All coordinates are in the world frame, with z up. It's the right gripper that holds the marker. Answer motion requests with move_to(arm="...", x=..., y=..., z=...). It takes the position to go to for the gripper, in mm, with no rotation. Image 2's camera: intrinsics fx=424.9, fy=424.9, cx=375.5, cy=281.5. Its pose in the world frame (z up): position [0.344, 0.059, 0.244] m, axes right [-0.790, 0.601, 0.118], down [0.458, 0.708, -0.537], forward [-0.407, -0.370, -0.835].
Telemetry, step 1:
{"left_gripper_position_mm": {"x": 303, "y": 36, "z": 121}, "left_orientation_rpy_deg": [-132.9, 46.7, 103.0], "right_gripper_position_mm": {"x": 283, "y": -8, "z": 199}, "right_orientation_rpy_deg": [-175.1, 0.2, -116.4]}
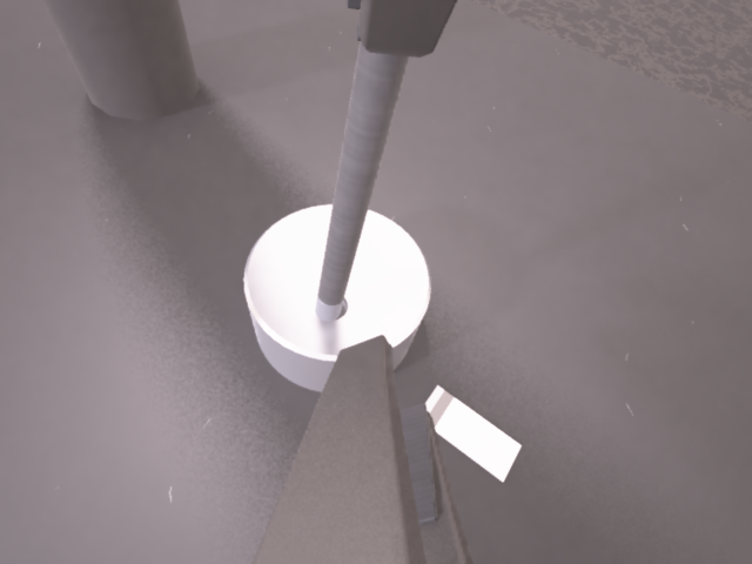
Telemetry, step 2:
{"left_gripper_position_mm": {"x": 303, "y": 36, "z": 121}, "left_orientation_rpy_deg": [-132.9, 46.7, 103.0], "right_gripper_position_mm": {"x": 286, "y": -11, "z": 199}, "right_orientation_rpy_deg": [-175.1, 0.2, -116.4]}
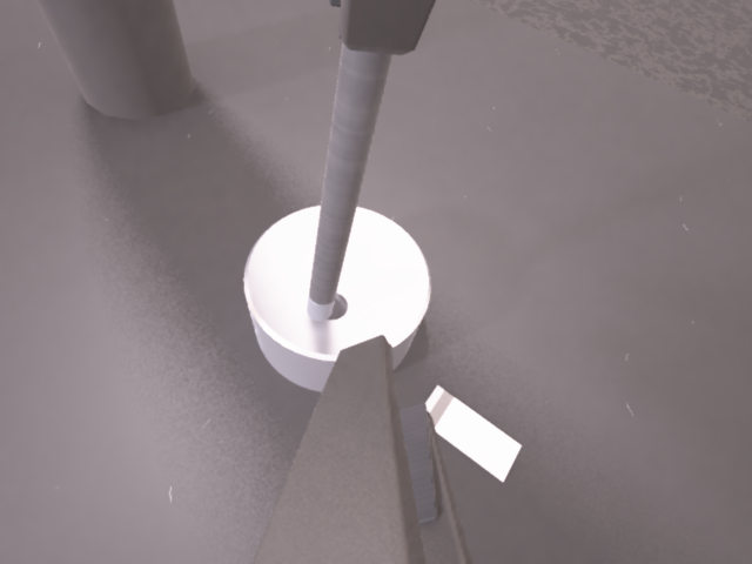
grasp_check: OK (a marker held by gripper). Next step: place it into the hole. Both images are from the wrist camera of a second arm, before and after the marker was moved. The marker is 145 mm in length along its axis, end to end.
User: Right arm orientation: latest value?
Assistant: [-175.1, 0.2, -116.4]
